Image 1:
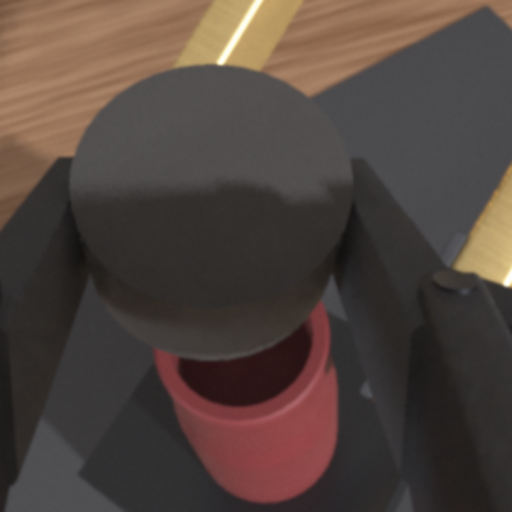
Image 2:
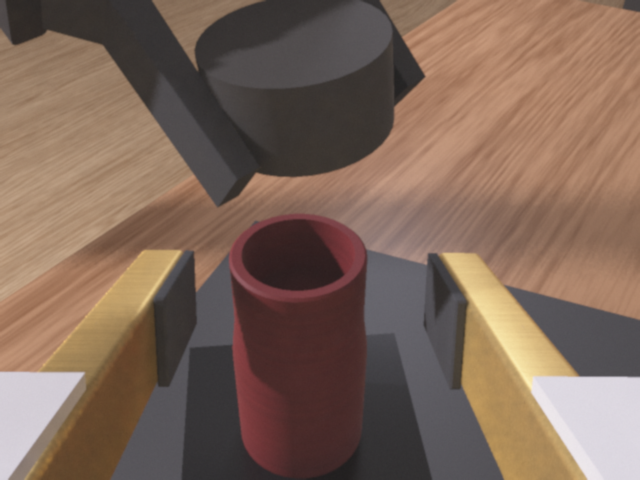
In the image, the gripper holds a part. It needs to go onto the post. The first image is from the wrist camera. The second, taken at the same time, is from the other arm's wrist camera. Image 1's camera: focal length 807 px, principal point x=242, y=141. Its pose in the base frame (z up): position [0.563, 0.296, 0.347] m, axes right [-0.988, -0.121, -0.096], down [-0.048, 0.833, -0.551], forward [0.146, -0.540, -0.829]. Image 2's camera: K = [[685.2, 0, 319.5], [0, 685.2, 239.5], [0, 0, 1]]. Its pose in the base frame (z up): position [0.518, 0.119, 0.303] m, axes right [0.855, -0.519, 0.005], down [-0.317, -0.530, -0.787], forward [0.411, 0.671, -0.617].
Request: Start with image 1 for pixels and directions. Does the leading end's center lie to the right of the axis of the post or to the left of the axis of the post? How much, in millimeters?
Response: Left, 0.4 mm
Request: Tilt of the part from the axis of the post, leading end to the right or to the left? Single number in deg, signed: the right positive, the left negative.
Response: -7
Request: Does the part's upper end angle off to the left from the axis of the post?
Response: No
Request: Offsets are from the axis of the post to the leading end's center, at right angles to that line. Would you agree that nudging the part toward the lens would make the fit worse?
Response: No
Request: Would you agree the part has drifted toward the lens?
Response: No
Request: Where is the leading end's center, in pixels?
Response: x=211, y=239
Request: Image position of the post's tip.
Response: x=240, y=333
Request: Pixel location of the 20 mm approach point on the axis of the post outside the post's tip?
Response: x=229, y=294
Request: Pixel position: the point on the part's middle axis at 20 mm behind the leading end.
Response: x=212, y=176
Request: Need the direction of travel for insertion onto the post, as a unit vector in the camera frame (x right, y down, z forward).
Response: [0.10, 0.55, 0.83]
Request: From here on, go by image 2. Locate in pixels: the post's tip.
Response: x=298, y=252
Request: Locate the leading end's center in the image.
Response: x=303, y=122
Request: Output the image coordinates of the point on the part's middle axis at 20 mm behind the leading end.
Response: x=293, y=39
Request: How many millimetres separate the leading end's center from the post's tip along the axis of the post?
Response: 38.4 mm
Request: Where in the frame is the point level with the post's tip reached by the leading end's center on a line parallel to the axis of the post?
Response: x=305, y=254
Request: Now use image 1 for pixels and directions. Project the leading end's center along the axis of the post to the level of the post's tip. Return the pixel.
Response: x=235, y=324
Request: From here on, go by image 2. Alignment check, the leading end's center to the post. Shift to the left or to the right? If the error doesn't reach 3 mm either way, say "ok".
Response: ok
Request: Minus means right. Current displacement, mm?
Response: -1.8 mm
